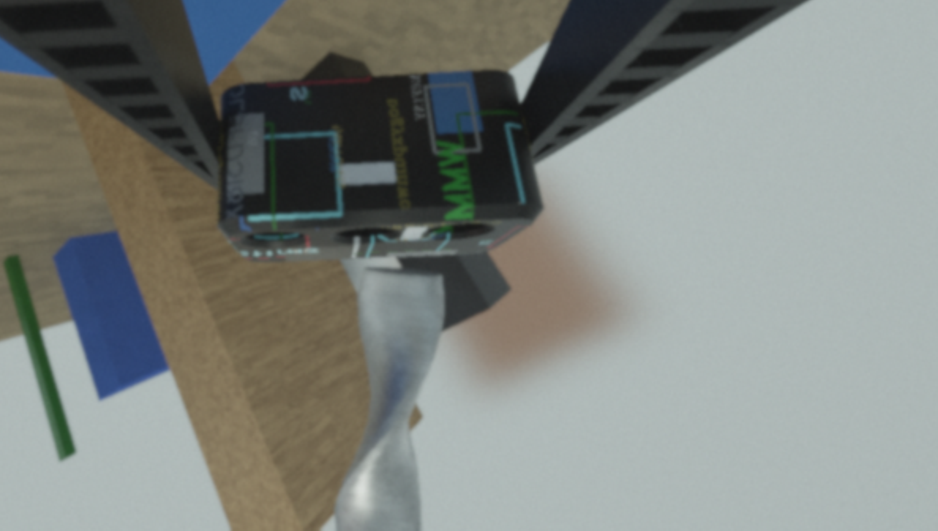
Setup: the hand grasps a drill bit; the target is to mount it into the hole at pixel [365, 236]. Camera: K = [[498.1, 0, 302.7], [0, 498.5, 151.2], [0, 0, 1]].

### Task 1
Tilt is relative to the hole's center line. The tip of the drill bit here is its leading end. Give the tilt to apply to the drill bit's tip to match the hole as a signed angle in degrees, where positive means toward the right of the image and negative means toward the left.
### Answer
-11°

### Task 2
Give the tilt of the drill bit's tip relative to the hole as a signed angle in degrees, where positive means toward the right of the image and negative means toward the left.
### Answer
+11°

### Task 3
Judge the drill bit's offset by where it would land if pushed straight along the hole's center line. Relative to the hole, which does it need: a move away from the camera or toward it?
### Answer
away

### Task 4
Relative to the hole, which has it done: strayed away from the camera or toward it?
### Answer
toward

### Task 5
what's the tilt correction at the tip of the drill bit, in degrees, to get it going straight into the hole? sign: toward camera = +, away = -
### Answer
-18°

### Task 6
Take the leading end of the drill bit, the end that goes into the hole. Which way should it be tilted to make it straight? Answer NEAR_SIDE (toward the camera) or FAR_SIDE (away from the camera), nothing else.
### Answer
FAR_SIDE

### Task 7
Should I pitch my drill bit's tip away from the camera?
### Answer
Yes.

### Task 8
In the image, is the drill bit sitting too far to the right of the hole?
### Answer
Yes
